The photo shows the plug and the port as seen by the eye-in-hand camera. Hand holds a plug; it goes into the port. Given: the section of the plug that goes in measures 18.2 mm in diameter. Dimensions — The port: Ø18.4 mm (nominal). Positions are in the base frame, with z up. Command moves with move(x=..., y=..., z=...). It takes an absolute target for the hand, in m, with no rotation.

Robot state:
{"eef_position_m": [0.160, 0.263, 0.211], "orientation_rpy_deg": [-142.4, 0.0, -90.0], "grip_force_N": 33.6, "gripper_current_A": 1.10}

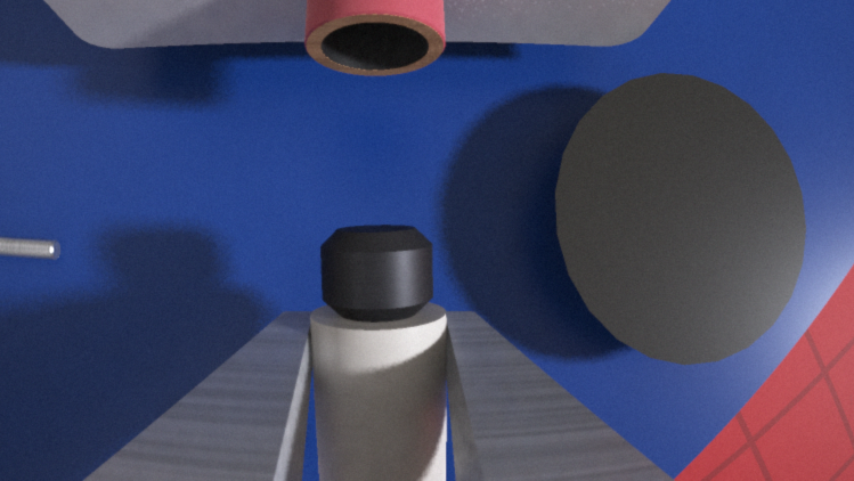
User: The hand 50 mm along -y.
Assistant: move(x=0.160, y=0.213, z=0.211)
